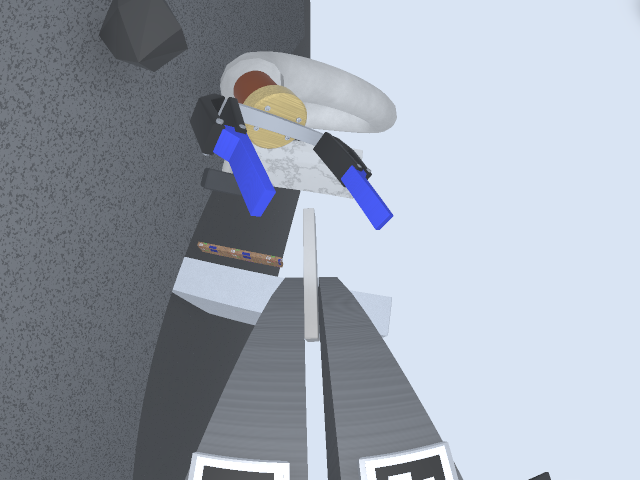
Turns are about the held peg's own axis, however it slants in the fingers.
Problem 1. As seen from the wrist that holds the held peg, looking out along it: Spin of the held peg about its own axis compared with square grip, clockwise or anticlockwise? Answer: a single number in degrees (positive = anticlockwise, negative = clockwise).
8
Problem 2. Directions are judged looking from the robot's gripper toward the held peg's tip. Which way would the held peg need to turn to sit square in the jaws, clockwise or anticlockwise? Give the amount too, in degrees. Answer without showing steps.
8° clockwise
